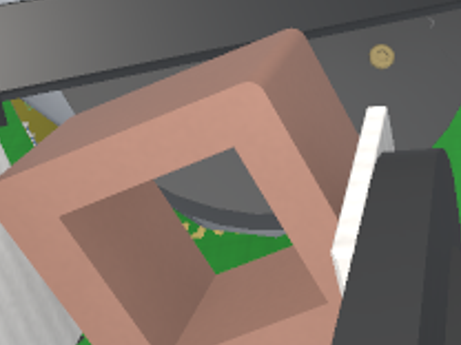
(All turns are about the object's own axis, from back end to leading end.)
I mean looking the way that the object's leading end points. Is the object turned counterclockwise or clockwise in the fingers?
counterclockwise
